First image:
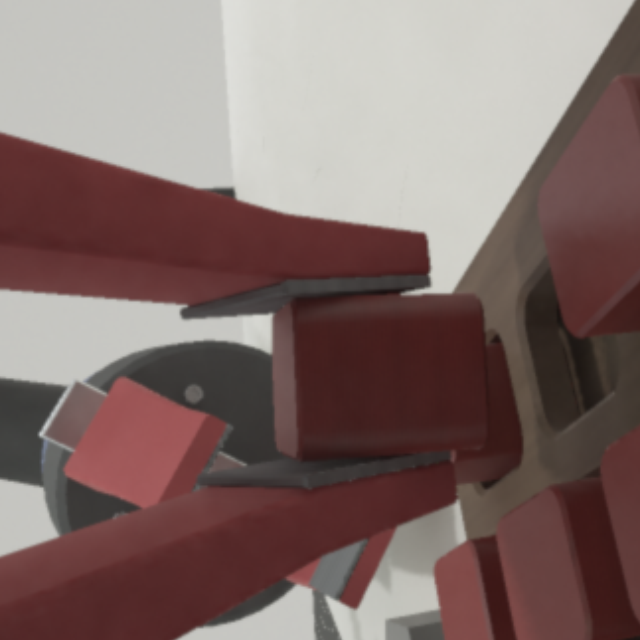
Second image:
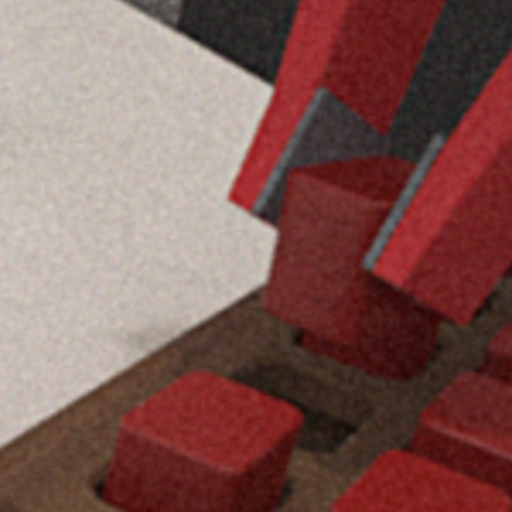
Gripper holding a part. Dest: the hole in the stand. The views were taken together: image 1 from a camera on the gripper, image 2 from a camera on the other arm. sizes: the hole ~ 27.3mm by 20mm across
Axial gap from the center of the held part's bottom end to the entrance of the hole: 15.0 mm
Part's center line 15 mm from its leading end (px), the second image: (374, 215)
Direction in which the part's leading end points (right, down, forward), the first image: [0.95, -0.03, 0.31]
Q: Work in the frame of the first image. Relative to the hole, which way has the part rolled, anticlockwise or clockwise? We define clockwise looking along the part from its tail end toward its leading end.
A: Clockwise
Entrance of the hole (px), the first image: (561, 337)
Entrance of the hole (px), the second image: (294, 402)
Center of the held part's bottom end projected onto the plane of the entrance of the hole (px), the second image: (321, 406)
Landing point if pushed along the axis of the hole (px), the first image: (573, 358)
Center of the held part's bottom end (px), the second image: (350, 315)
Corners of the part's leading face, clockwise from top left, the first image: (430, 312), (483, 294), (491, 444), (437, 436)
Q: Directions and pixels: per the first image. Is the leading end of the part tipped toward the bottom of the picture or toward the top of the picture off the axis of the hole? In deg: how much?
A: 3 degrees down
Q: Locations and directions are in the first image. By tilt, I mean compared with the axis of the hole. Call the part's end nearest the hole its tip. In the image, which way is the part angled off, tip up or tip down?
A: Tip down
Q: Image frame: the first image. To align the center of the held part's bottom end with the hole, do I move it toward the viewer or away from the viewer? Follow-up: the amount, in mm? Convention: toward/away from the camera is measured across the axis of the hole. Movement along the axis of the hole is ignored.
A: 3.1 mm away
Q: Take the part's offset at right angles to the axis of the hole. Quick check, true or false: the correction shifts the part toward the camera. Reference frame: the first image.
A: False
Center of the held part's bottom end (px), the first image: (458, 371)
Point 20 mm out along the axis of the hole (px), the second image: (332, 278)
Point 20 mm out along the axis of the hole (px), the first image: (408, 354)
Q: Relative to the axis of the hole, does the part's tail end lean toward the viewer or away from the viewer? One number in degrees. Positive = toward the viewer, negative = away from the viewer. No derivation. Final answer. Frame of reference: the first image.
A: -1
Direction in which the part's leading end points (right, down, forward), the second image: [-0.12, 0.89, 0.44]
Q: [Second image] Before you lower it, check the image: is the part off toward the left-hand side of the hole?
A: No
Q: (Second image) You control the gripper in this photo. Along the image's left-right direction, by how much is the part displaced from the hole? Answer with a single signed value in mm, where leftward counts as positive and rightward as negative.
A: -4.0 mm
